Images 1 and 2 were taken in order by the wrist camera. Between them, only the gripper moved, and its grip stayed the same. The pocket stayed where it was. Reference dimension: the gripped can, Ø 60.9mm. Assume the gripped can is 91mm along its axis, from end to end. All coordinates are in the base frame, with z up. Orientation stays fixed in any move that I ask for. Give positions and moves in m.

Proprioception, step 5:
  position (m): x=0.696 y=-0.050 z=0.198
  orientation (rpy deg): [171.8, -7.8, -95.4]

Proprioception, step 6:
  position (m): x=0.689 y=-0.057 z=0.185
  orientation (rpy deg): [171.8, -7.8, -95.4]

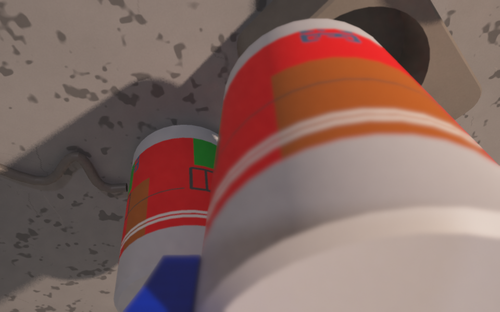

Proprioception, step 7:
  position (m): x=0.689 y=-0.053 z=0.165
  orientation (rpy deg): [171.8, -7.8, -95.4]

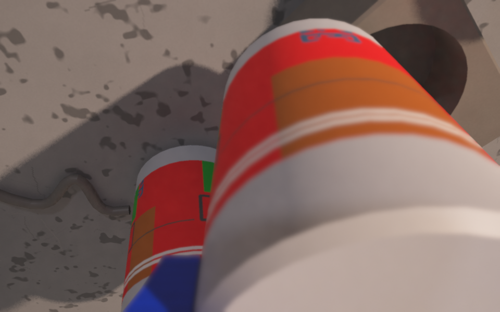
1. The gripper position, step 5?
x=0.696 y=-0.050 z=0.198
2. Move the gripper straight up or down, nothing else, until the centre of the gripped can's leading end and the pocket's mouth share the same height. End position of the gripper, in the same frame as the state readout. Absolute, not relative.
x=0.689 y=-0.053 z=0.159
